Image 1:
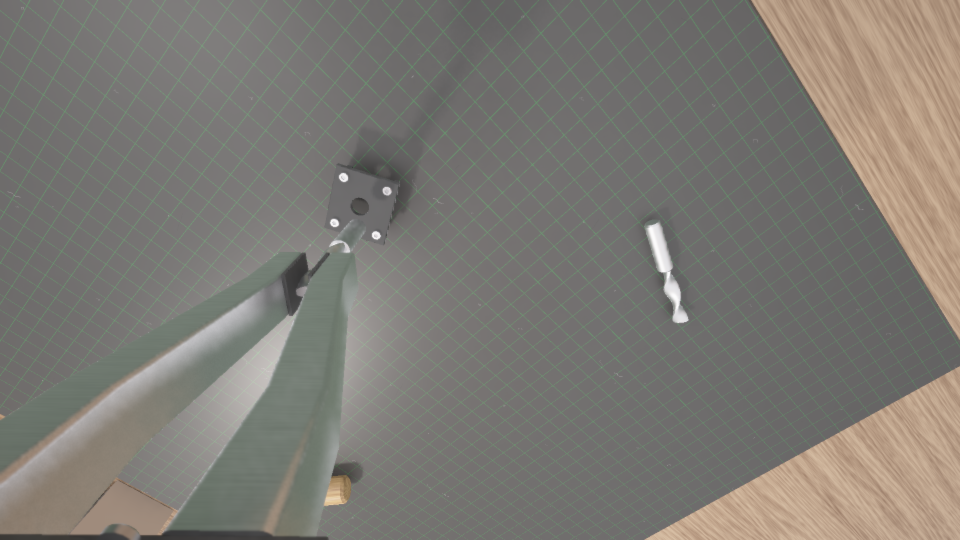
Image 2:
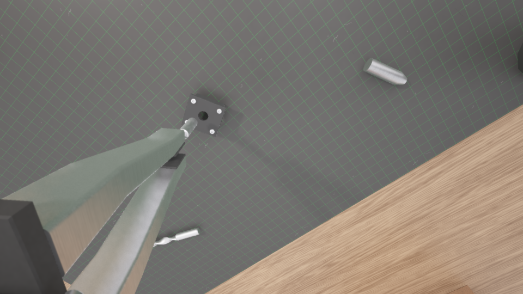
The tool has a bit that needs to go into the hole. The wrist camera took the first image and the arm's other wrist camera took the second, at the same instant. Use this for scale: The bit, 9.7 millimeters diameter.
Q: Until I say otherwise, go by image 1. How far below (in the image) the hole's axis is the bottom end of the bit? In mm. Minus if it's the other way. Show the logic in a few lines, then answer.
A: Leading end at (357, 226), hole at (359, 206)
Gap along the axis ≈ 15.7 mm
Pushed straight in, it lands at (364, 218)
Its miss has a component of 11.4 px down in the image
Scale that way ≈ 1.69 px/mm
Offset = 11.4 / 1.69 = 6.7 mm
=> +6.7

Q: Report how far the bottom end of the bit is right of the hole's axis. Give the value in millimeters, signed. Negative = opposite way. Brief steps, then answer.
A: Leading end at (357, 226), hole at (359, 206)
Gap along the axis ≈ 15.7 mm
Pushed straight in, it lands at (364, 218)
Its miss has a component of 3.3 px right
Scale that way ≈ 1.74 px/mm
Offset = 3.3 / 1.74 = 1.9 mm
=> +1.9

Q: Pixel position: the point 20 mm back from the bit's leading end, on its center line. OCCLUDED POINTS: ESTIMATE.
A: (347, 239)

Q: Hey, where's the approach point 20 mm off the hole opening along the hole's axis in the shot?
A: (350, 217)

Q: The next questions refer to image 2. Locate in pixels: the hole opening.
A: (203, 116)

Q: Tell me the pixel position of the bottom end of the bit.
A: (192, 122)

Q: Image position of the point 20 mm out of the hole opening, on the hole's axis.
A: (198, 122)

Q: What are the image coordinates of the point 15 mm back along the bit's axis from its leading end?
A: (188, 127)

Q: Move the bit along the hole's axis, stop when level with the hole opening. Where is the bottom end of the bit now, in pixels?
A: (196, 117)

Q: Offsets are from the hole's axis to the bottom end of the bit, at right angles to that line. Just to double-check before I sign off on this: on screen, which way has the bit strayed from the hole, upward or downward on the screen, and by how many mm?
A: Downward, 1.4 mm

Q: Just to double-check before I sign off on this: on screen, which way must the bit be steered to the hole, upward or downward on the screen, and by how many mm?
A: Upward, 1.4 mm
